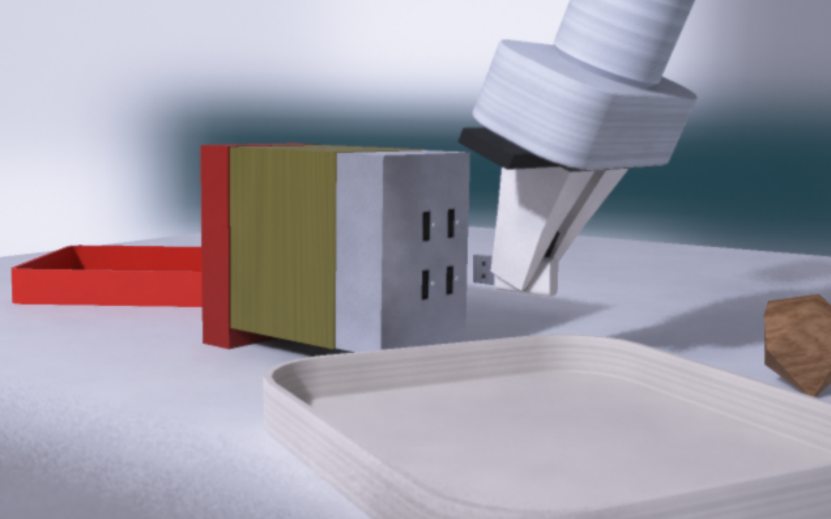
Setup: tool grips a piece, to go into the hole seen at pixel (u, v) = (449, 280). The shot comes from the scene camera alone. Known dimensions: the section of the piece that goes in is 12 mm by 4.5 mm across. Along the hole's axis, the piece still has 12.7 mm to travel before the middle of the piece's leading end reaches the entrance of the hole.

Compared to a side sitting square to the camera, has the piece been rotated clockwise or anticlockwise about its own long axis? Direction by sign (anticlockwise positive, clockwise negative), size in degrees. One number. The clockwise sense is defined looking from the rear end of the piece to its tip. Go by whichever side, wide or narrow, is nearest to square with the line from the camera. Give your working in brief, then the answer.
Across its tip, its midline runs from [475, 281] to [475, 254]
Square to the camera, that would run from [473, 282] to [477, 254]
So it's rolled about 10° anticlockwise
=> 10
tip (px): [475, 268]
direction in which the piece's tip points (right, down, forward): [-0.78, -0.09, 0.62]
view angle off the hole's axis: 54°
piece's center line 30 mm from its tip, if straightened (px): [535, 275]
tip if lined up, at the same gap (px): [473, 283]
